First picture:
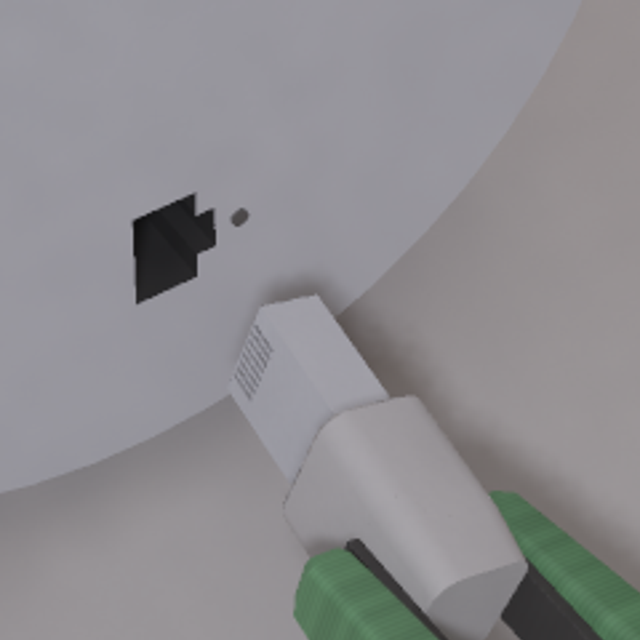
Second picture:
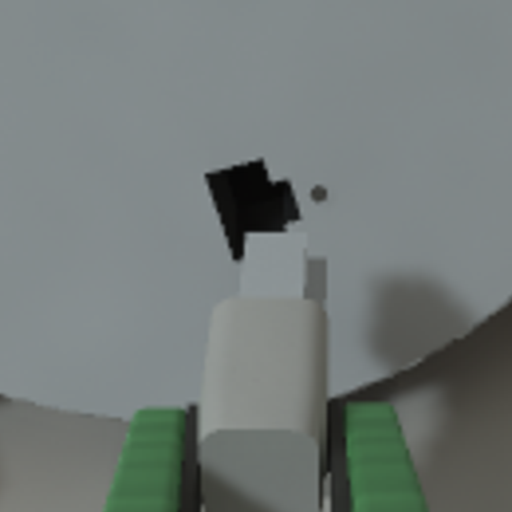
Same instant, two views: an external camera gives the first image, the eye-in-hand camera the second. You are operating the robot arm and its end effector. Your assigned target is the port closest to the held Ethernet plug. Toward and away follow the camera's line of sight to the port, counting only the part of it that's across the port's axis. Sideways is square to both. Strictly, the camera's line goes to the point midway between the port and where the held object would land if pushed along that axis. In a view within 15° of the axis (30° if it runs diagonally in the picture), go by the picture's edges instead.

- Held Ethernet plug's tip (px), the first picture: (270, 340)
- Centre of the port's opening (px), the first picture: (165, 249)
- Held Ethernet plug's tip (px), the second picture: (277, 275)
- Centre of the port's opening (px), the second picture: (248, 211)
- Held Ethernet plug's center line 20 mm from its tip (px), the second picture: (268, 387)
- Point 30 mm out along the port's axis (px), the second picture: (244, 342)
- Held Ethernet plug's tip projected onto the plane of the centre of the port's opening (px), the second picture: (277, 217)
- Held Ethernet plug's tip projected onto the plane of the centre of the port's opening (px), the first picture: (192, 249)

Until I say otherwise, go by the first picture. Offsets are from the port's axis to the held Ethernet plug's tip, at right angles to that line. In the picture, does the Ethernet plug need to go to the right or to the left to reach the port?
It needs to go to the left.

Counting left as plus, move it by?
2 mm

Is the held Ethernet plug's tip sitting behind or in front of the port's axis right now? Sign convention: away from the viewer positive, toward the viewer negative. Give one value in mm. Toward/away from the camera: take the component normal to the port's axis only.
3

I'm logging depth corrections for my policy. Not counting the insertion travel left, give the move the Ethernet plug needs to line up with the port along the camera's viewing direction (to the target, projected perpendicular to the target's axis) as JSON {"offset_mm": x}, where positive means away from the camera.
{"offset_mm": -3}

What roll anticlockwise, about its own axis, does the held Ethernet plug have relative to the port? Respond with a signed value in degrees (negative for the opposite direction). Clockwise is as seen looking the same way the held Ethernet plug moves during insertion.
-15

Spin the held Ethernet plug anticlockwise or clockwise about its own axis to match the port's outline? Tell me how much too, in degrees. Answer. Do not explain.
15 degrees anticlockwise

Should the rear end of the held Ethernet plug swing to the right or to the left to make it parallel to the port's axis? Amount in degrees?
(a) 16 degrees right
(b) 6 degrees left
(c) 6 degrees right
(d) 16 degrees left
c

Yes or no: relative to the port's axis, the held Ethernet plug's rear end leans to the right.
No

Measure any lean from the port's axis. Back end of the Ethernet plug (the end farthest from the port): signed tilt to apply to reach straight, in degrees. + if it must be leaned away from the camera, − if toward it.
-2°
